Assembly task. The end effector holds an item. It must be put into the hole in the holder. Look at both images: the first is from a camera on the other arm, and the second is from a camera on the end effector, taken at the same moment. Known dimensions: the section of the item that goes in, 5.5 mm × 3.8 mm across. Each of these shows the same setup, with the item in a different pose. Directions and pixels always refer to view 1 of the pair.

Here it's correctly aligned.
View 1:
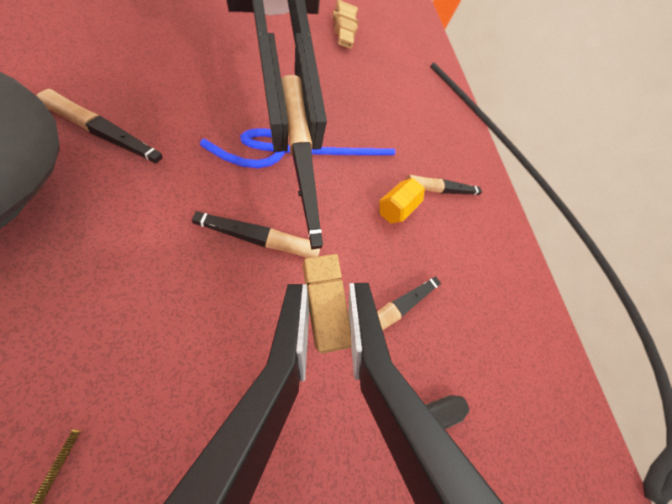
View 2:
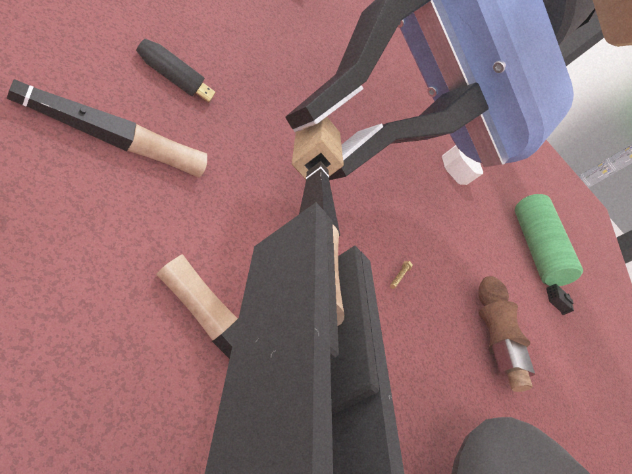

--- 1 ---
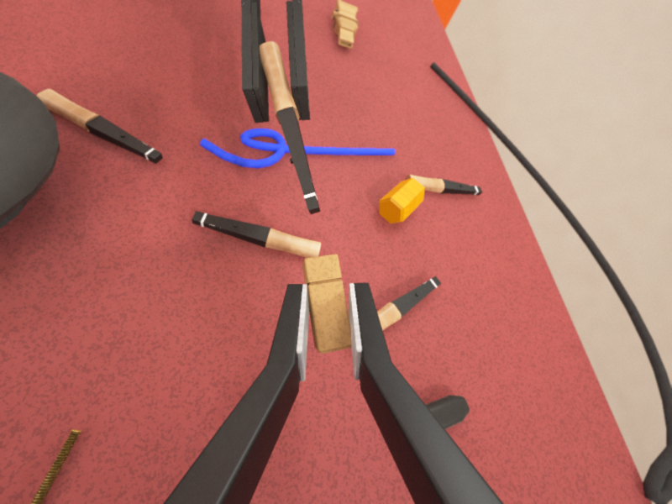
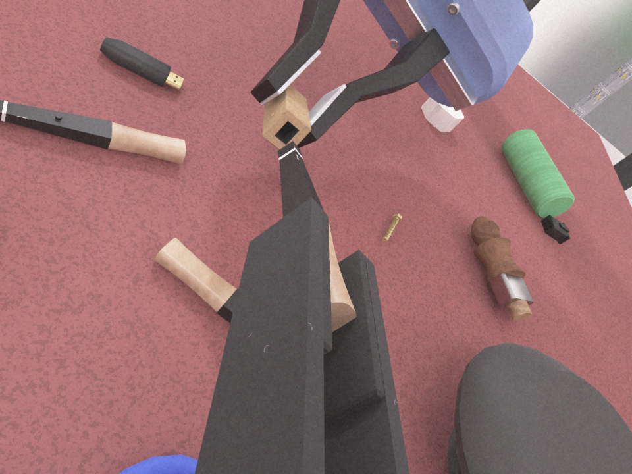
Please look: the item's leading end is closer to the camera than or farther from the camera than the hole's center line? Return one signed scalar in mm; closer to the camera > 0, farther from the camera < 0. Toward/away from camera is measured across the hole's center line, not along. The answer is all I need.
1.4
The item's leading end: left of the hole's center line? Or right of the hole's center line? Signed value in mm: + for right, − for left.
1.2
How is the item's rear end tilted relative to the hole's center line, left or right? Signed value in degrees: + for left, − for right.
6
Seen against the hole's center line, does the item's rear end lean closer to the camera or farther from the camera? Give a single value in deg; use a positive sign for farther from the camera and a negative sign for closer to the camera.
-2
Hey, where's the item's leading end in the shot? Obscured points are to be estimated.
(314, 211)
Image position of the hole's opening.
(319, 259)
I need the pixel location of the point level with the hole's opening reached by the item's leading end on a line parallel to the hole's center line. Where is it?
(322, 258)
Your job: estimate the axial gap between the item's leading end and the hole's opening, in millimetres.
16.8 mm

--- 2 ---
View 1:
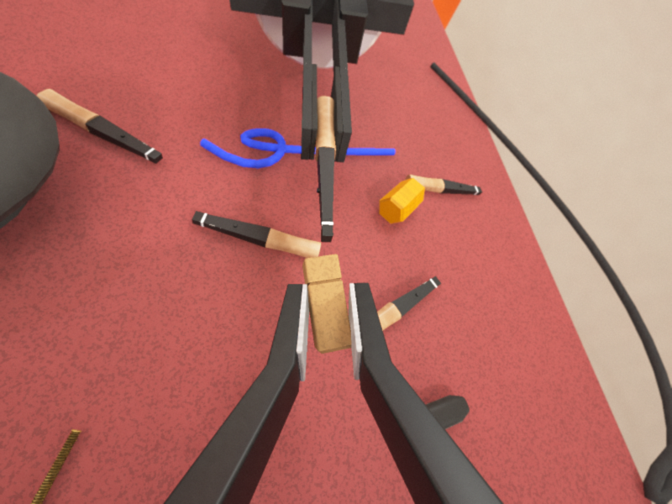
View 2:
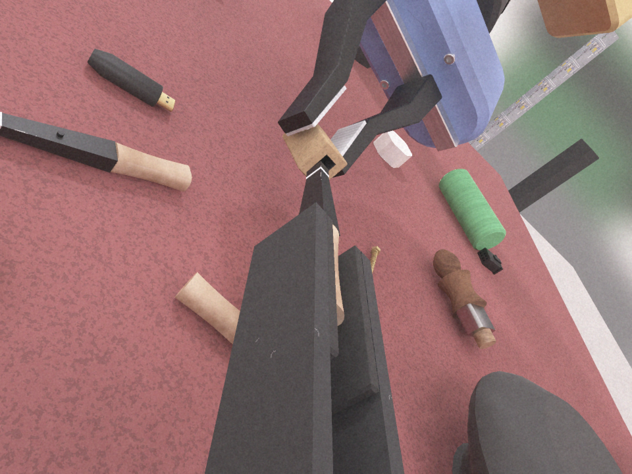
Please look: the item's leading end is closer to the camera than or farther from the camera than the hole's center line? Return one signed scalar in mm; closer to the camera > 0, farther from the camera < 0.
-2.1
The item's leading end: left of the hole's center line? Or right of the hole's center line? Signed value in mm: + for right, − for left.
3.8
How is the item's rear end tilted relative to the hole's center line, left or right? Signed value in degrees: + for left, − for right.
-8
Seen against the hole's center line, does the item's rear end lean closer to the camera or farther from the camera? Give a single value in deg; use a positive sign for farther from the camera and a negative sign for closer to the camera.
12
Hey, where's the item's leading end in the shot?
(326, 239)
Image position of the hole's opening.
(319, 259)
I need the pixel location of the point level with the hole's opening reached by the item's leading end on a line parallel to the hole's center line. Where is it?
(330, 258)
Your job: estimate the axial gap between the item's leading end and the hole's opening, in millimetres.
7.1 mm
